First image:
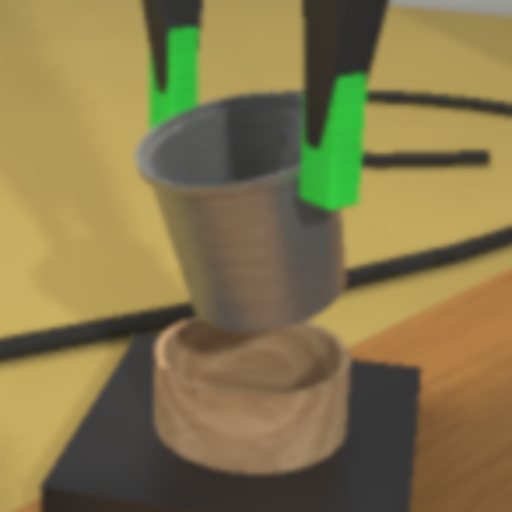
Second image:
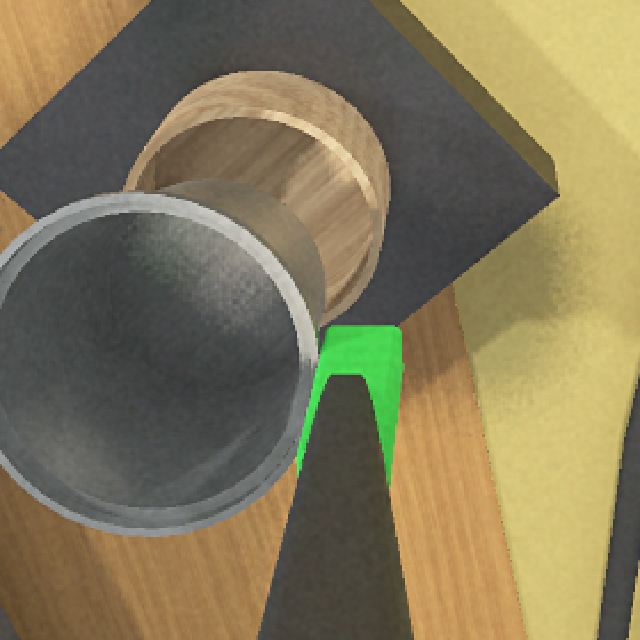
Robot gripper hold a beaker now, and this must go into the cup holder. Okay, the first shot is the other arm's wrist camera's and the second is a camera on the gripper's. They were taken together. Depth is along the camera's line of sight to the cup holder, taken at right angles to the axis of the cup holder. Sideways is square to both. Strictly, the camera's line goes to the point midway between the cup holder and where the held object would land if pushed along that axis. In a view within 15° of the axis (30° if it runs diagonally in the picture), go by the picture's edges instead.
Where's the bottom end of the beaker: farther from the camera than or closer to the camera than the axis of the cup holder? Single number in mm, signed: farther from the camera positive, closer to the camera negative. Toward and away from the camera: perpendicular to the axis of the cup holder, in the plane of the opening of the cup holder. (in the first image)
-0.9
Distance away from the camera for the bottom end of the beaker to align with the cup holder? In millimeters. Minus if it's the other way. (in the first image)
0.9
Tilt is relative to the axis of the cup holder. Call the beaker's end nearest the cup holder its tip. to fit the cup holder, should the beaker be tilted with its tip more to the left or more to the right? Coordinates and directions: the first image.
left
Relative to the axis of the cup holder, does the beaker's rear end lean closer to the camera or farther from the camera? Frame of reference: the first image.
closer
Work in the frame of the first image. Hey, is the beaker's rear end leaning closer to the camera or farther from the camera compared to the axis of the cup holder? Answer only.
closer
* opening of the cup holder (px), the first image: (252, 351)
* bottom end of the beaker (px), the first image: (268, 286)
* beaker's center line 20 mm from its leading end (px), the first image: (251, 202)
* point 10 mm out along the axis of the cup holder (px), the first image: (253, 308)
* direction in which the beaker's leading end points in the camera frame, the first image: [0.20, 0.87, 0.44]
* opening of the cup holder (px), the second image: (251, 228)
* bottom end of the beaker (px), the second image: (215, 287)
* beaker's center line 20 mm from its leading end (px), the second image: (177, 329)
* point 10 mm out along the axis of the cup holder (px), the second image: (239, 259)
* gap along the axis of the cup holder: 15.6 mm
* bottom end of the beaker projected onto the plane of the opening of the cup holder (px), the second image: (236, 237)
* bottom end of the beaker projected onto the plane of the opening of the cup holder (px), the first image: (265, 353)
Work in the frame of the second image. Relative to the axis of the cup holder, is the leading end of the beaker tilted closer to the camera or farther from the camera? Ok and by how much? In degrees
13.5° farther
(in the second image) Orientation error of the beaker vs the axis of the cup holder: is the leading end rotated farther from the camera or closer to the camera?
farther
